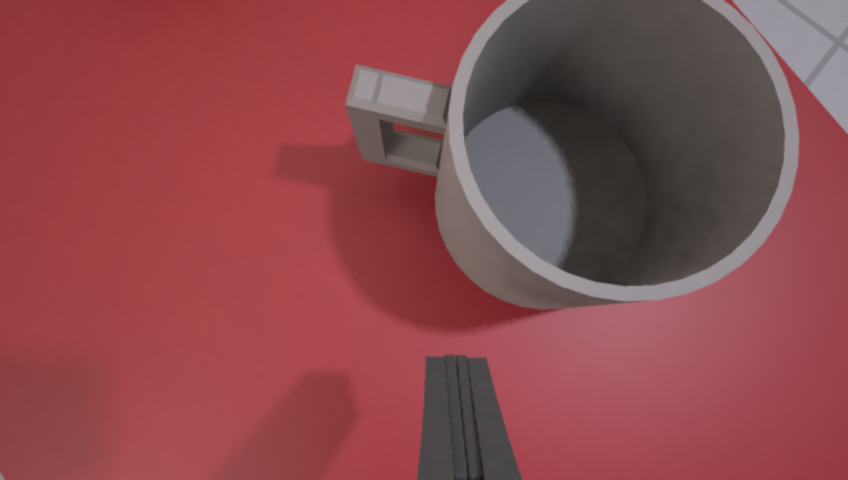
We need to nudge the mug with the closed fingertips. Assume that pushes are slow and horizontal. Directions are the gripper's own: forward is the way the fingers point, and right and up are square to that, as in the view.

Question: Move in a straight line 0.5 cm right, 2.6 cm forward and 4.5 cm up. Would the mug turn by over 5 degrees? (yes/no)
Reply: yes

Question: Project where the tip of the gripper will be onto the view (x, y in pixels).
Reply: (478, 173)

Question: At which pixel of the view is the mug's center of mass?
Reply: (551, 173)
